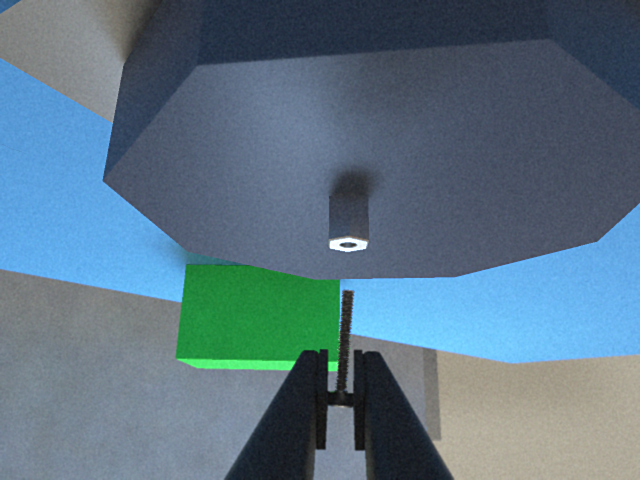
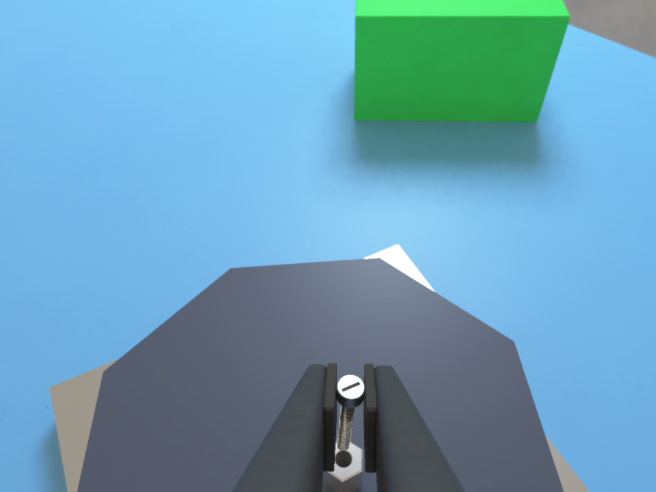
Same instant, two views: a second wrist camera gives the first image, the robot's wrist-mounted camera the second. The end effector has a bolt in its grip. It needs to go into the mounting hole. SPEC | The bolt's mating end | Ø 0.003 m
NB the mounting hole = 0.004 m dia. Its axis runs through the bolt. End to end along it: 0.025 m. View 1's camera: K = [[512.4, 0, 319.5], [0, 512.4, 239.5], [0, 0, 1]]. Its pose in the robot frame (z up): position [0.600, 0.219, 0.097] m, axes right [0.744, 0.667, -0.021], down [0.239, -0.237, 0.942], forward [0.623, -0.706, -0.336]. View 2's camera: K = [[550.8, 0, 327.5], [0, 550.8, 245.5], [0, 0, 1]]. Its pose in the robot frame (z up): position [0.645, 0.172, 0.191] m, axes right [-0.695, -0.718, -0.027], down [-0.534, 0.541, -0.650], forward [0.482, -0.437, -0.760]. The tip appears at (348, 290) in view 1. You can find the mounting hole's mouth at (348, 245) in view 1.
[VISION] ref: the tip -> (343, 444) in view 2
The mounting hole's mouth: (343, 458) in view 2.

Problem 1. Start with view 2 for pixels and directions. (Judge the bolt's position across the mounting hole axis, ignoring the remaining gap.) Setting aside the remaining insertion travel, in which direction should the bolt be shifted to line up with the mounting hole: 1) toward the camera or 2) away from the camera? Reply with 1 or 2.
2

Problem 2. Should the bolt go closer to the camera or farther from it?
Farther

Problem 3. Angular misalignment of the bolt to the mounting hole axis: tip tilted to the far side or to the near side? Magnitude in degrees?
5 degrees to the near side

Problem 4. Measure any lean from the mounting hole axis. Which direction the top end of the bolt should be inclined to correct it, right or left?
It should be inclined to the left.

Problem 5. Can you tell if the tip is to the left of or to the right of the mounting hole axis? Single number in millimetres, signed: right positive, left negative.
0

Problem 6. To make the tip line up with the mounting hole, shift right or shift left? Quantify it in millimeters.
0 mm
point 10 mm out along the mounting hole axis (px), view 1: (348, 287)
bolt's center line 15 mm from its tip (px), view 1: (343, 359)
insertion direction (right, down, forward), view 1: [0.02, -0.94, 0.34]
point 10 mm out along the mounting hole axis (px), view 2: (343, 442)
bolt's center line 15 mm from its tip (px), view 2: (347, 411)
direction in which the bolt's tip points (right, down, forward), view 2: [-0.04, 0.71, 0.71]
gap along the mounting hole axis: 11 mm
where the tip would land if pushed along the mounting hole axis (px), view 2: (343, 462)
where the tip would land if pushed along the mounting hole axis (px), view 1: (348, 243)

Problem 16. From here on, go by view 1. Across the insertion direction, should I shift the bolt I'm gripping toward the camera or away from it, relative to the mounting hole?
I should shift it away from the camera.

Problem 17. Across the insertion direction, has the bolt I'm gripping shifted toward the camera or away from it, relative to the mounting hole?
It has shifted toward the camera.
